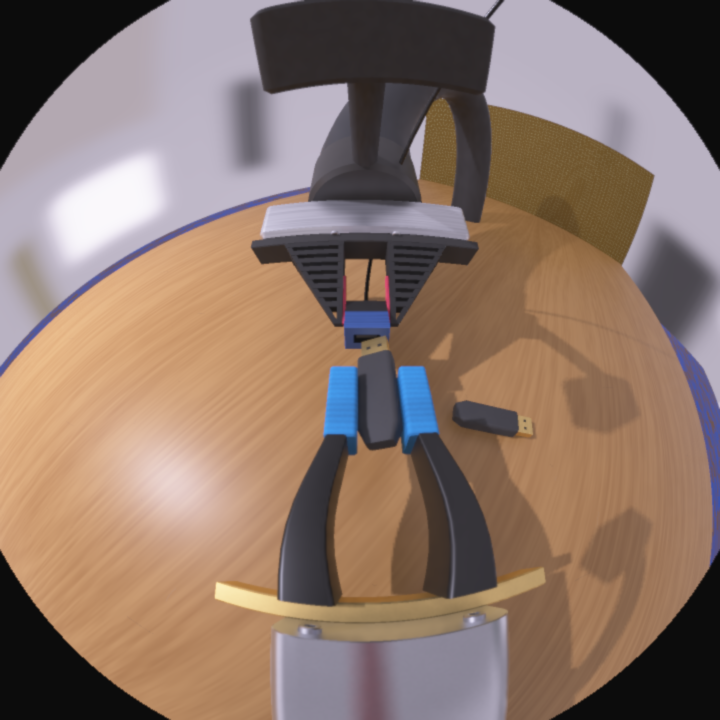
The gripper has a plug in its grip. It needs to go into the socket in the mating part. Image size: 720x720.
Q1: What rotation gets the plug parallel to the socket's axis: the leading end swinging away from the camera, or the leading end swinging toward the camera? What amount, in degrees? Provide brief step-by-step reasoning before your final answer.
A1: Leading end at (374, 342)
50 mm back along its center line: (380, 438)
If it were straight, that would be at (380, 438)
The difference has a component of 0.3 px toward the camera
At about 1.38 px/mm, that's 0.3 / 1.38 = 0.2 mm
Its rear end leans asin(0.2 / 50) = 0° that way
Final answer: 0°
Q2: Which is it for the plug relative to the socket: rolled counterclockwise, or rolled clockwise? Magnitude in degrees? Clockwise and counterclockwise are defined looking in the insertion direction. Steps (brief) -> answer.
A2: Across its leading end, its midline runs from (362, 345) to (387, 338)
Matched to the socket, that would run from (362, 342) to (387, 342)
So it's rolled about 20° counterclockwise
Final answer: 20° counterclockwise
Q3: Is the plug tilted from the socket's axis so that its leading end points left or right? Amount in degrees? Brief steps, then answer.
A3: Leading end at (374, 342)
50 mm back along its center line: (380, 438)
If it were straight, that would be at (380, 438)
The difference has a component of 0.0 px left
At about 2.98 px/mm, that's 0.0 / 2.98 = 0.0 mm
Its rear end leans asin(0.0 / 50) = 0° that way
Final answer: 0°
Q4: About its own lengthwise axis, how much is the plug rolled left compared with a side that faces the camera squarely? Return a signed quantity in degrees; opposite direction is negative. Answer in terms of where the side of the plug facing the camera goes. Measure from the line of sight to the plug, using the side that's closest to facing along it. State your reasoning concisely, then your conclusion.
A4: Across its leading end, its midline runs from (362, 345) to (387, 338)
Square to the camera, that would run from (362, 342) to (387, 341)
So it's rolled about 15° left
Final answer: 15
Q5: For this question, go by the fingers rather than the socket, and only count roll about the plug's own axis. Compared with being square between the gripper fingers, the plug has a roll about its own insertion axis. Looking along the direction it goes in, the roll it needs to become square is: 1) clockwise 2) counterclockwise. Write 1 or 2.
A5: 1
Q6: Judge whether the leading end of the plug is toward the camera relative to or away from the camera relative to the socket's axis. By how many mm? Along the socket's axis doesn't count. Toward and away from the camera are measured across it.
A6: 1.7 mm away
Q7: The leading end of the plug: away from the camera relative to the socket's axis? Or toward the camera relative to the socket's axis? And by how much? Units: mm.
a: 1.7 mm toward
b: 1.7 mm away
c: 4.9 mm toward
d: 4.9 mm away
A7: b
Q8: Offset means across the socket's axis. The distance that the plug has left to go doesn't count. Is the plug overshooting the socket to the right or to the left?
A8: right
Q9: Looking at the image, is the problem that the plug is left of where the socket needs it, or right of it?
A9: It's right of it.
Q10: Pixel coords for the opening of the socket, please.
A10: (366, 338)
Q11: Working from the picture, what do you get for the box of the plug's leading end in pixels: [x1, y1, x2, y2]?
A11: [361, 335, 388, 348]
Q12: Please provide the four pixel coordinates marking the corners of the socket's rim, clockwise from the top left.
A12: (353, 334), (380, 334), (380, 343), (353, 343)
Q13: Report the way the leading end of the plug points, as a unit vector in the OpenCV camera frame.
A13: [0.00, -0.69, 0.72]
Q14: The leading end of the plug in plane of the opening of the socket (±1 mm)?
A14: yes
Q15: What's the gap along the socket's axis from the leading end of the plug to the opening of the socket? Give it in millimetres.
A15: 0.5 mm
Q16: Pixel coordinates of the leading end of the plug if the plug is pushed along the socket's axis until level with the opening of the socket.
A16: (374, 341)
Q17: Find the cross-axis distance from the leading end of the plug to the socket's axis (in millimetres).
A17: 4.1
